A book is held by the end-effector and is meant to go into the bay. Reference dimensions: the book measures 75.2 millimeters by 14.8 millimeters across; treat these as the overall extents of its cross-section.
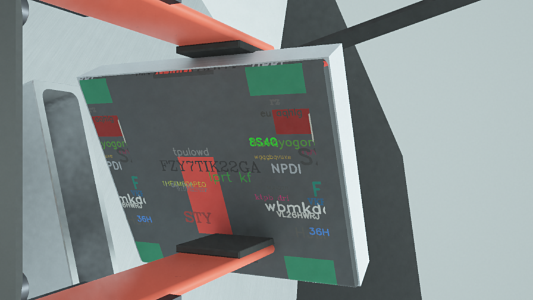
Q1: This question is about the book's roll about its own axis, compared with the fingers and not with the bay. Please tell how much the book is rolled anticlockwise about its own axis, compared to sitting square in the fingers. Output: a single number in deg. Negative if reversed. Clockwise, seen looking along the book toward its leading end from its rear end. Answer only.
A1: 26

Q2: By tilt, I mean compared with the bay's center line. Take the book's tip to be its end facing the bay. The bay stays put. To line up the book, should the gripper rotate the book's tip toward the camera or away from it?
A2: Rotate the tip 4° toward the camera.

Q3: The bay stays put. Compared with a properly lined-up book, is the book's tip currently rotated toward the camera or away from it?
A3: The tip is rotated 4° away from the camera.

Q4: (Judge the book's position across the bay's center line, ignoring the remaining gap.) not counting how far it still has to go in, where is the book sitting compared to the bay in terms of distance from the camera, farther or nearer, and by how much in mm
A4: farther, 1.9 mm

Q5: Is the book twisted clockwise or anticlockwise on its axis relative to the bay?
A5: Anticlockwise

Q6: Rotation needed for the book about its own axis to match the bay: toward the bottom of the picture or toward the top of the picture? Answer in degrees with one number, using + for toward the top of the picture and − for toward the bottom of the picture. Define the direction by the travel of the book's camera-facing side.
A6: 26
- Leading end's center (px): (122,169)
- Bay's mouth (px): (79,188)
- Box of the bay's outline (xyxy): [40, 87, 116, 298]
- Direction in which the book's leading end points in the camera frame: [-0.91, 0.00, 0.42]
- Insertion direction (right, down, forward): [-0.89, 0.26, 0.38]
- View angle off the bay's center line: 47 deg

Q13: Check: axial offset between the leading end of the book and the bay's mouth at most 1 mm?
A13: No
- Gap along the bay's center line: 20.5 mm
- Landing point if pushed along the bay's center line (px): (81,182)
